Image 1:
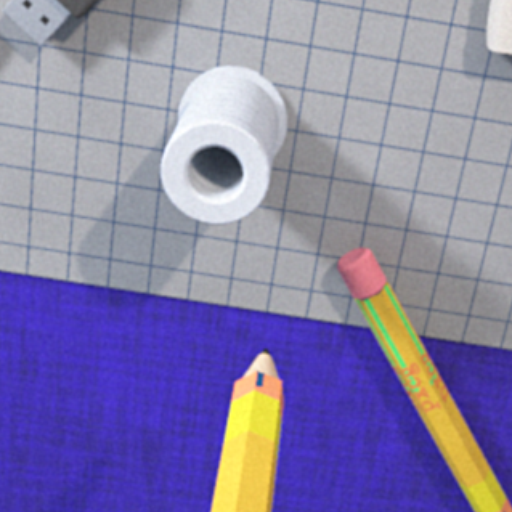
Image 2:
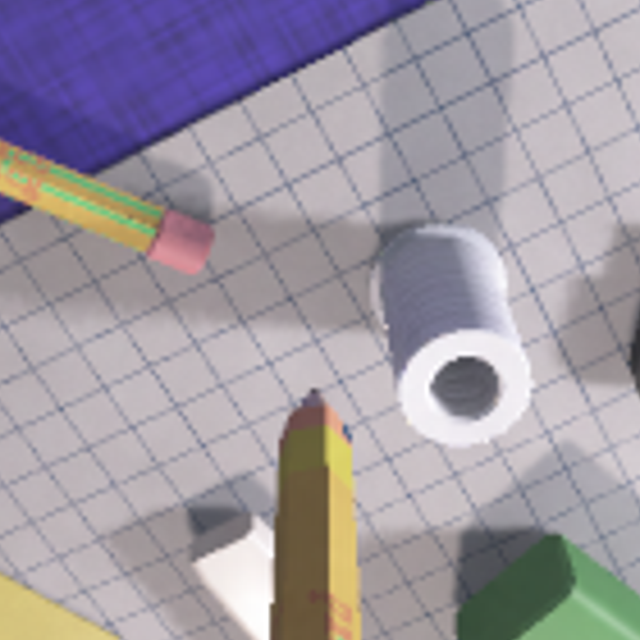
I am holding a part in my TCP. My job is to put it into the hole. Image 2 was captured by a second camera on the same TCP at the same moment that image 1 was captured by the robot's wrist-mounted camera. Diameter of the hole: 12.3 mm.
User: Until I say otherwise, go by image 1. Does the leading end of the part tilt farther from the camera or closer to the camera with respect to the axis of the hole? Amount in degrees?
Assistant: 5° closer

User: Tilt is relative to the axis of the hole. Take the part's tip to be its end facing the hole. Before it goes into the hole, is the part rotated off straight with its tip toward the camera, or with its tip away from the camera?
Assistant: It's rotated with its tip toward the camera.

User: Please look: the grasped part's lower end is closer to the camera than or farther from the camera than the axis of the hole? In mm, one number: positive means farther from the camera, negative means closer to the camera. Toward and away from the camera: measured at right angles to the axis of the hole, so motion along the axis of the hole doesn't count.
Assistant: 25.4

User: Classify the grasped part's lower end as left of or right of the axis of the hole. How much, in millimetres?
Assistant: 18.1 mm right
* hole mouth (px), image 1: (215, 174)
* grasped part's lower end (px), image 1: (266, 350)
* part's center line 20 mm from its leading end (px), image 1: (257, 409)
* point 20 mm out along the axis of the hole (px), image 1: (204, 207)
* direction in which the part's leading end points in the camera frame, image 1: [0.03, -0.48, 0.88]
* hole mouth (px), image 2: (465, 389)
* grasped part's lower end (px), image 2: (314, 390)
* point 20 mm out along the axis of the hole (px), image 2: (481, 451)
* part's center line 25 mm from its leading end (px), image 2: (314, 470)
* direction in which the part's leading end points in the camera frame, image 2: [0.00, -0.29, 0.96]
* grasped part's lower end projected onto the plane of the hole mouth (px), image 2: (309, 311)
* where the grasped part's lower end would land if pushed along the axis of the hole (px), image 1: (273, 294)

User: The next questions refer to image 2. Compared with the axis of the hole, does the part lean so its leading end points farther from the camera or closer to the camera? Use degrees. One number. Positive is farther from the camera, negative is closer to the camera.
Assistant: 5

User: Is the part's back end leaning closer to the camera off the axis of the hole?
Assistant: yes
